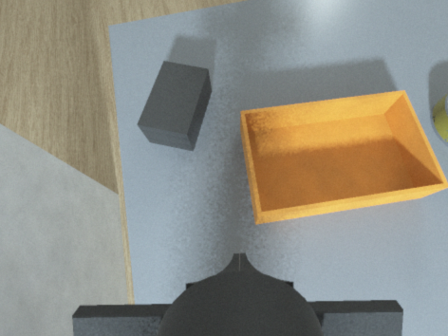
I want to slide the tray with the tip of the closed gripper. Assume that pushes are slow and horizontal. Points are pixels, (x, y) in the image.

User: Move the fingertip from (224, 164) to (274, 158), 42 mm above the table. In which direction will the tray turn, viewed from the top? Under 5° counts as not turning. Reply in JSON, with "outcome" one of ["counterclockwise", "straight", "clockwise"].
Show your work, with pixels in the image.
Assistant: In the image, it goes mostly right.
The center of mass is at (330, 157). Projected to the push's height, it's at (336, 149).
The push's line passes through the center of mass.
Pushing right, through the center of mass, slides it with almost no turn.
Answer: {"outcome": "straight"}
